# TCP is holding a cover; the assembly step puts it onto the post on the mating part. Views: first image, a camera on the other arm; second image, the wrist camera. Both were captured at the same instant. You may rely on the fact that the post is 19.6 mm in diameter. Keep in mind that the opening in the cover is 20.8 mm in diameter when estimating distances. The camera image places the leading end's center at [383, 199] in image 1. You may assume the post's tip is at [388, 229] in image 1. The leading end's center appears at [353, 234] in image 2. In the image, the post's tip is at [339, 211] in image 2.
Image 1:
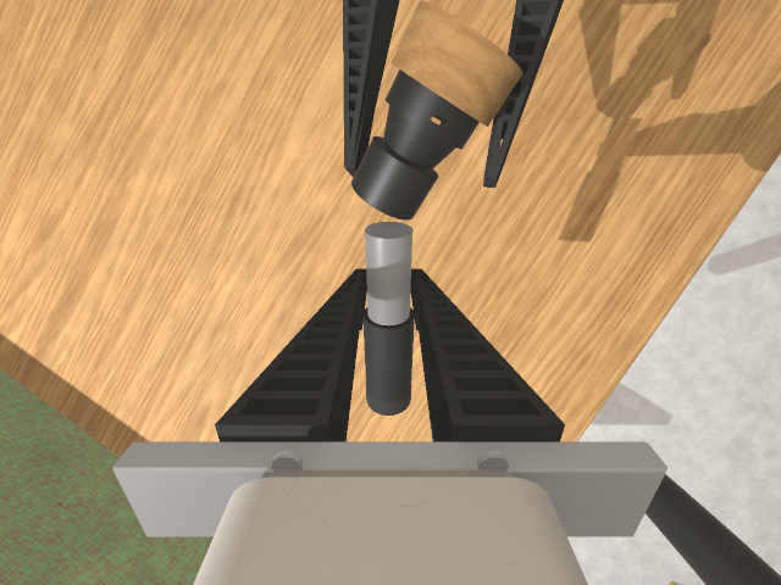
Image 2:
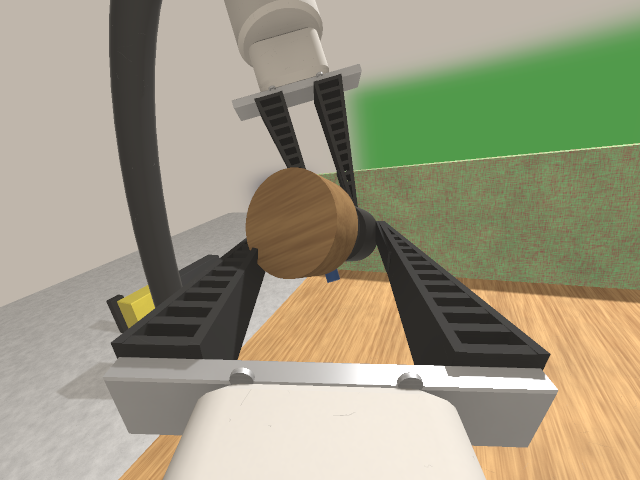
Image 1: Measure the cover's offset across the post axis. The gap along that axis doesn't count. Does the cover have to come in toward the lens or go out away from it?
in

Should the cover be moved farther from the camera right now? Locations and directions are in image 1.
No

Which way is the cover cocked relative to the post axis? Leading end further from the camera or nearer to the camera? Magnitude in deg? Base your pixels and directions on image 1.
Further, 4°

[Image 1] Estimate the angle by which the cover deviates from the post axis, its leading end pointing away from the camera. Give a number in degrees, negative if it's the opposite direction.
4

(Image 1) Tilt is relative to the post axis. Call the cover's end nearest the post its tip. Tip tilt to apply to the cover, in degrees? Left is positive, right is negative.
-29°

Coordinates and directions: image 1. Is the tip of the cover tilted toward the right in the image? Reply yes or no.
no
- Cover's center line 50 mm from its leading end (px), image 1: [447, 83]
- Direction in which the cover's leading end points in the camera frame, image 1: [-0.48, 0.72, 0.49]
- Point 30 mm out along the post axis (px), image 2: [342, 196]
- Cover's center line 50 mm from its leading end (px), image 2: [307, 226]
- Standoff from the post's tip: 7.5 mm
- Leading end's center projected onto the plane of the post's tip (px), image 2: [351, 236]
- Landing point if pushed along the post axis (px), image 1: [383, 216]
